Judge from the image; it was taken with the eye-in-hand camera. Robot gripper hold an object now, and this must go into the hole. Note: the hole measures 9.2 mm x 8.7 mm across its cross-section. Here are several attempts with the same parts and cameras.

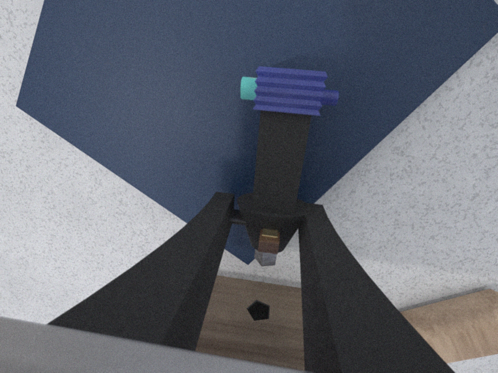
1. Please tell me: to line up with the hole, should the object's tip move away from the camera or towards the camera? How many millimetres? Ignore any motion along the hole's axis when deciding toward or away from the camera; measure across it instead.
0.3 mm away
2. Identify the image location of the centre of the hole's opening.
(259, 310)

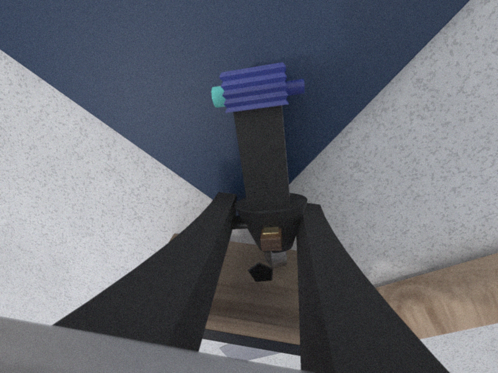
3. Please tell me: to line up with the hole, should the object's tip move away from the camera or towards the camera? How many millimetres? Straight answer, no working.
1.0 mm away
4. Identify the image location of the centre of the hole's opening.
(261, 272)

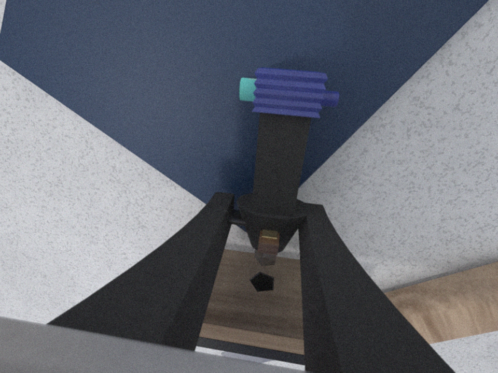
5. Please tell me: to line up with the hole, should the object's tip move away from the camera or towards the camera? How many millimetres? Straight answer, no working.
0.0 mm
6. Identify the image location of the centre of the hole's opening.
(262, 281)

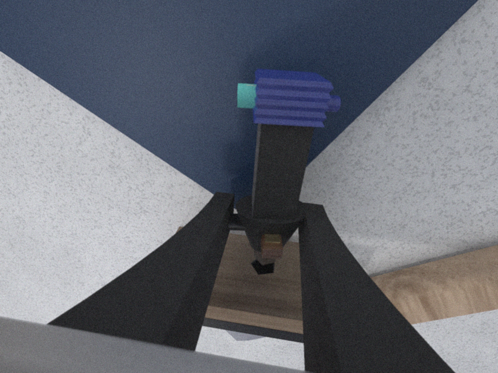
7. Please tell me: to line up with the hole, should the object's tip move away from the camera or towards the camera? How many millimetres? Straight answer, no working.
2.2 mm away
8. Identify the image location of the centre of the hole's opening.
(263, 265)

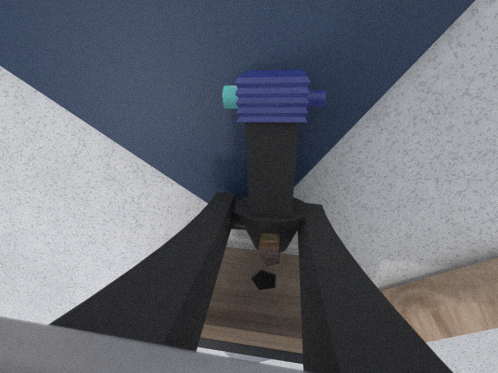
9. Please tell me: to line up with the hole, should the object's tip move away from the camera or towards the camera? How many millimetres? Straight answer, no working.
3.2 mm towards
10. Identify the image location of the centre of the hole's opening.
(264, 279)

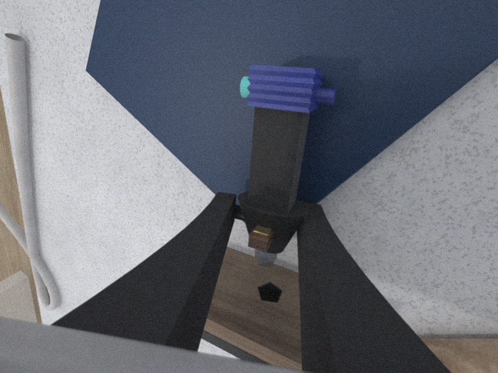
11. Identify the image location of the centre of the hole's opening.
(269, 292)

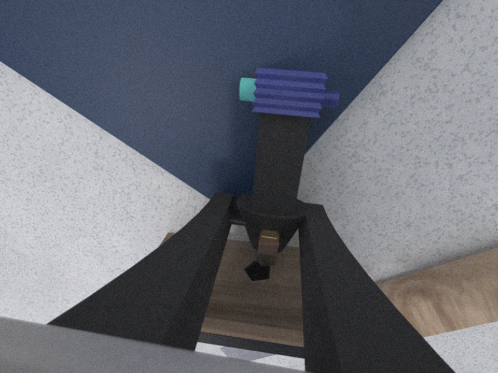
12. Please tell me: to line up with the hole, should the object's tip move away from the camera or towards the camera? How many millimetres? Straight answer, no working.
3.2 mm towards
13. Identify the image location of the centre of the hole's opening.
(258, 270)

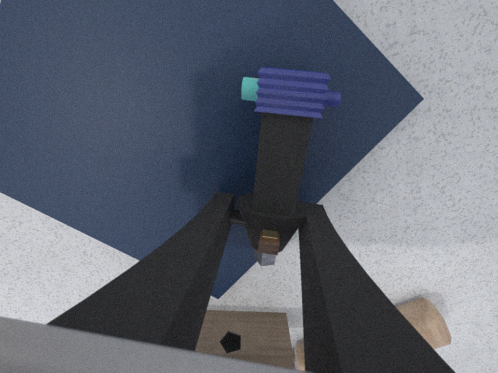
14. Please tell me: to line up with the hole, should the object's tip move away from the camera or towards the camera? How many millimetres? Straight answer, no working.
2.4 mm towards
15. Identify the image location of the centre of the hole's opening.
(231, 341)
